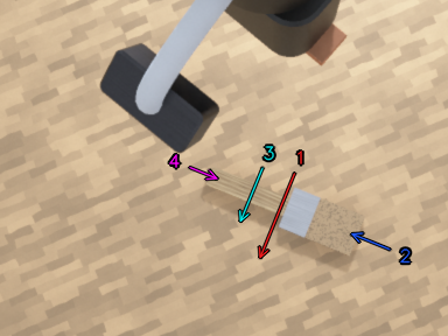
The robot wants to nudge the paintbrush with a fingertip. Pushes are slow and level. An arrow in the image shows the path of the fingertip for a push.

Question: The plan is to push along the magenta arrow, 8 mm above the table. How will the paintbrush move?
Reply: It slides along with almost no turn.
